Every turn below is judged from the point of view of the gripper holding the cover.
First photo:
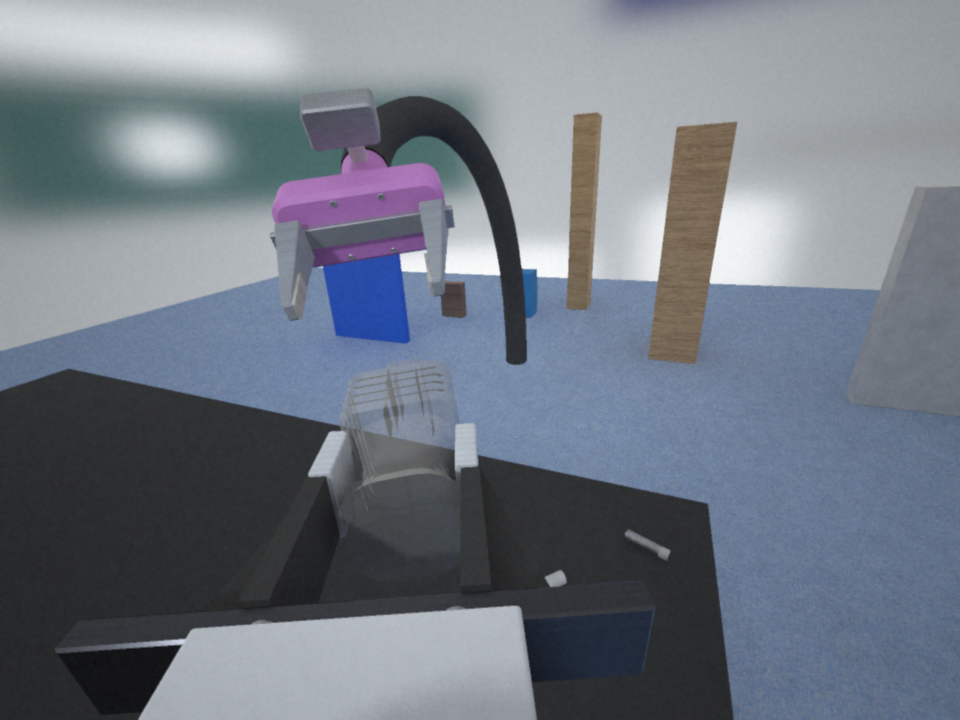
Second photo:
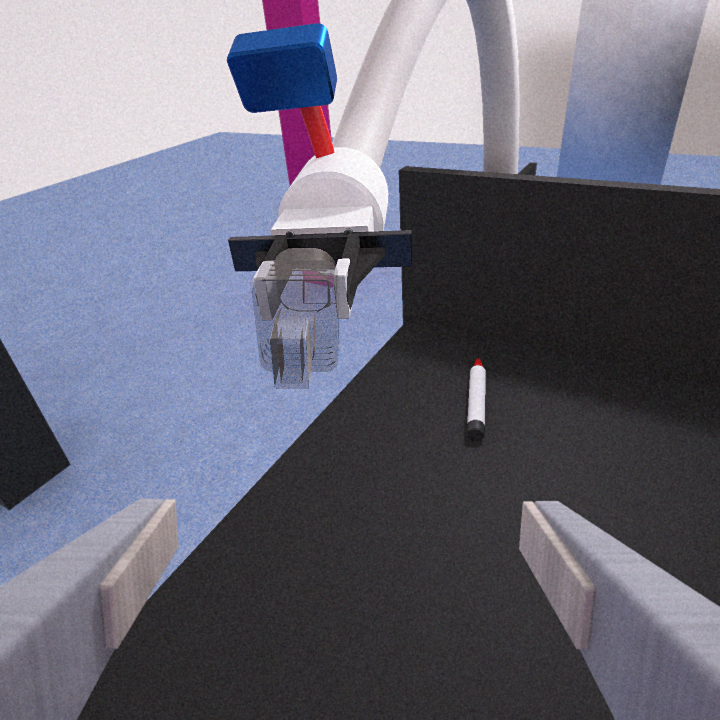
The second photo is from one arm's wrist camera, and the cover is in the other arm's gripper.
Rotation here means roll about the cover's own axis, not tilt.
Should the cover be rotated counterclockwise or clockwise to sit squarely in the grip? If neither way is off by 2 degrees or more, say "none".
Clockwise
